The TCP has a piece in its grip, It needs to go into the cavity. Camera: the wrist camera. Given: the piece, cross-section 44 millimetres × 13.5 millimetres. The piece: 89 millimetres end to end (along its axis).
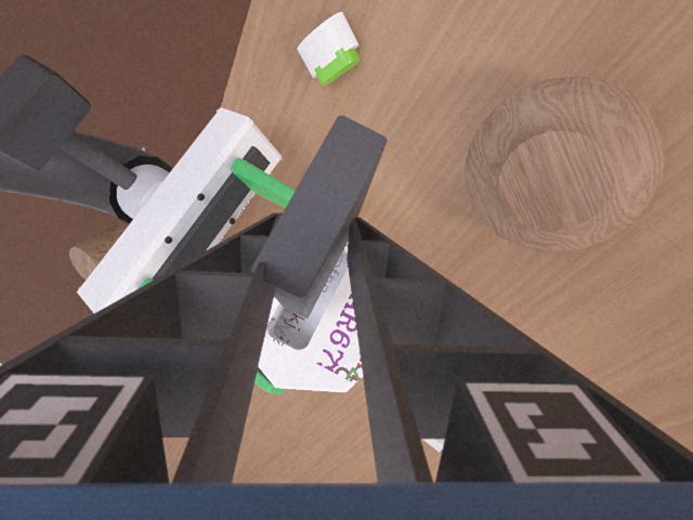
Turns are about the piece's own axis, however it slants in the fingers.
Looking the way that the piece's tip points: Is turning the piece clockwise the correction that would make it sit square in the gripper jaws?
no
